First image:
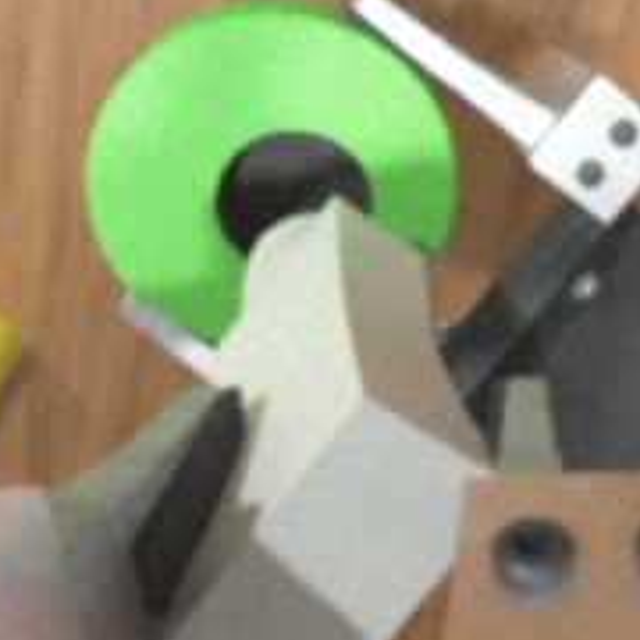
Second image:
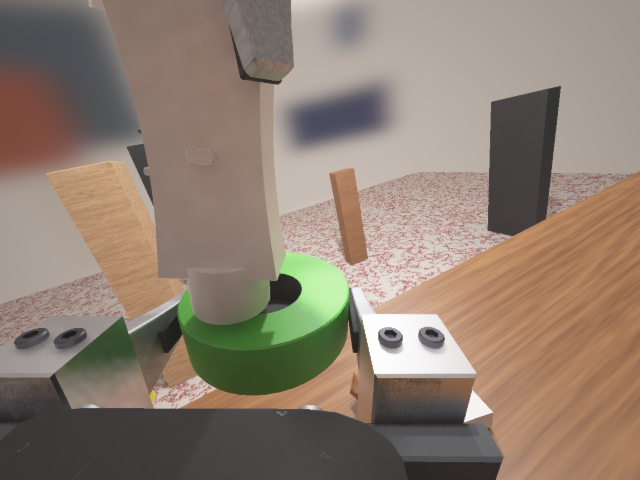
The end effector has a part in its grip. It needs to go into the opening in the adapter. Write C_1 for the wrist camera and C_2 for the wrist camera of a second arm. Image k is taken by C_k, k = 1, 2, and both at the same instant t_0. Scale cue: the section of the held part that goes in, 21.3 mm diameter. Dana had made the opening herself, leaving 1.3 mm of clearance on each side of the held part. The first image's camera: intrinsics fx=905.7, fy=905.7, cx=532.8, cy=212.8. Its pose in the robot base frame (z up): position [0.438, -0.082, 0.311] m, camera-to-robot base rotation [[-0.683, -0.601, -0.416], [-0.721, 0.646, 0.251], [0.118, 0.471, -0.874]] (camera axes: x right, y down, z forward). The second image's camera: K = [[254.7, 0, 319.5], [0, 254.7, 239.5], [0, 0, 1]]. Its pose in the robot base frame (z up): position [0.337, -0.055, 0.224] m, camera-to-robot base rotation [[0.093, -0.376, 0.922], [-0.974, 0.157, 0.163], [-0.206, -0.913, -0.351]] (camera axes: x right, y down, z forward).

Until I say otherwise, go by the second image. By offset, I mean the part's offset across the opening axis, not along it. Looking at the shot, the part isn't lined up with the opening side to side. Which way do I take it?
Right

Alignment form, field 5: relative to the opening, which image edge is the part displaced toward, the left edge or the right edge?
Left edge

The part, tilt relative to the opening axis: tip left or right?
left

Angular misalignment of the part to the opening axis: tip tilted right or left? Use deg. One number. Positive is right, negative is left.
-3

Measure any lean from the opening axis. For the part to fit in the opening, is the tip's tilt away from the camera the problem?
No

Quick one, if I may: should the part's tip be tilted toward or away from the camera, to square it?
Away

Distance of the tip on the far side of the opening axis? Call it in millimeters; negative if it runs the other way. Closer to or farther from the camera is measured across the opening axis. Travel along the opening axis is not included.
-6.4
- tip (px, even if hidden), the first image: [317, 276]
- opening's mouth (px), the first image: [295, 203]
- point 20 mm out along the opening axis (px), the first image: [297, 253]
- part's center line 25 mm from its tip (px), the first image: [322, 343]
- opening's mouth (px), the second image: [265, 290]
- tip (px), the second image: [233, 302]
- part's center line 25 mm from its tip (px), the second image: [223, 218]
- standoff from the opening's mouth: 2.3 mm
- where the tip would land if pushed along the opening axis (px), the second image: [234, 308]
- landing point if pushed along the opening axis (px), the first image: [317, 270]

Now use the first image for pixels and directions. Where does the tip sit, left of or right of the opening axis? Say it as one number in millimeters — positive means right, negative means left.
2.6

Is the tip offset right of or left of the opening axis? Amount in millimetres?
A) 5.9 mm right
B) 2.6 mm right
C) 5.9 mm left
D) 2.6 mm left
B
